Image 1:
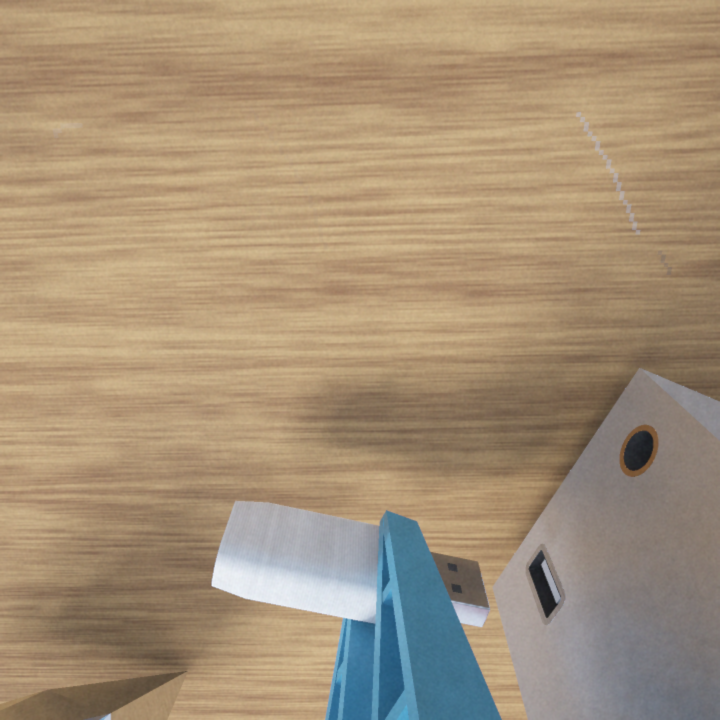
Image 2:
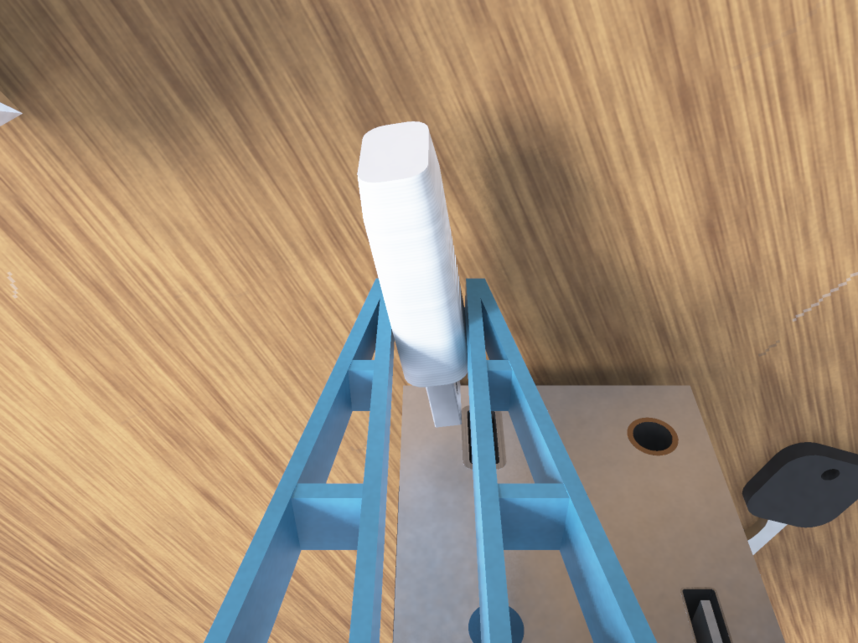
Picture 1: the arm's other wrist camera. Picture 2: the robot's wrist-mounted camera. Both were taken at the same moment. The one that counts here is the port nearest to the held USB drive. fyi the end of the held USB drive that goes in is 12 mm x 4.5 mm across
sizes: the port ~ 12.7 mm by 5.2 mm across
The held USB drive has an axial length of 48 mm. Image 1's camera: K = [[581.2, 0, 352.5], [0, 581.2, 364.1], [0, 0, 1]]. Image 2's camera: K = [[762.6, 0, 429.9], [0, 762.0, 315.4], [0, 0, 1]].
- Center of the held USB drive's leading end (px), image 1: (480, 593)
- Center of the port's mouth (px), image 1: (544, 582)
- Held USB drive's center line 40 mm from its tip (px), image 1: (266, 549)
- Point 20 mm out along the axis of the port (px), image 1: (445, 547)
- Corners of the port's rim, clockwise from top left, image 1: (541, 548), (562, 599), (546, 619), (528, 568)
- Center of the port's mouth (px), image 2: (482, 436)
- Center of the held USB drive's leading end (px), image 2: (447, 400)
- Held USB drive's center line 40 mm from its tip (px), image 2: (404, 199)
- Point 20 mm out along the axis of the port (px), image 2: (488, 353)
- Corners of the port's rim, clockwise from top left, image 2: (466, 410), (495, 410), (499, 464), (469, 464)
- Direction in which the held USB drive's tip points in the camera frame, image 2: [0.16, 0.76, 0.63]
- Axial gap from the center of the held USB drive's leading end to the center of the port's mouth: 9.7 mm
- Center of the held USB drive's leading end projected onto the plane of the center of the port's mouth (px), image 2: (447, 438)
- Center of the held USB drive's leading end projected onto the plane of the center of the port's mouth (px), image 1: (527, 609)
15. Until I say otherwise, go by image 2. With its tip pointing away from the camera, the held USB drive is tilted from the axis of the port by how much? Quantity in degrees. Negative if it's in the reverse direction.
1
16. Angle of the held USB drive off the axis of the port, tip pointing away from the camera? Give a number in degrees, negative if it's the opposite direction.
1
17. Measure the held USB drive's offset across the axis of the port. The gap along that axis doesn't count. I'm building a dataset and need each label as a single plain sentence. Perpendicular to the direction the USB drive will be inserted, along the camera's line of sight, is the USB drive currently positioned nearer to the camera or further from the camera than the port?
It is positioned nearer to the camera.
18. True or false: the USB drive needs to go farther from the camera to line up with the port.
True
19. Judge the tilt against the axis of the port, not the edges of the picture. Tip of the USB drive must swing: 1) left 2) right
1
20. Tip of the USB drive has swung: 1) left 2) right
2
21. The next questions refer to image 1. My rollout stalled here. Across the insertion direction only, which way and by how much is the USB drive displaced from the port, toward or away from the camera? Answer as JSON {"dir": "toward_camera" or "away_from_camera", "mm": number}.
{"dir": "away_from_camera", "mm": 3.4}
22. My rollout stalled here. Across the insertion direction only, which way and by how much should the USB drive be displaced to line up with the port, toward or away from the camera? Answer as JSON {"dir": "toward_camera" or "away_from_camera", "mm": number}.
{"dir": "toward_camera", "mm": 3.4}
